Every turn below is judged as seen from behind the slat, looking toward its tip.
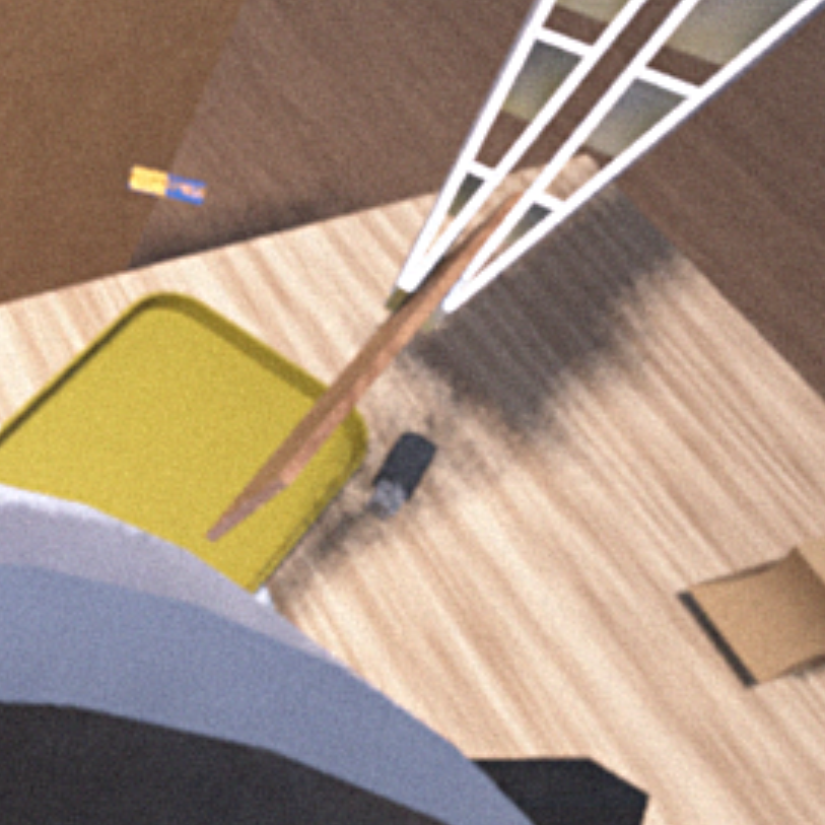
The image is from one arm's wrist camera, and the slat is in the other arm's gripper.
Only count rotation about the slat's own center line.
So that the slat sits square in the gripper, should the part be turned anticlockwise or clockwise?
clockwise
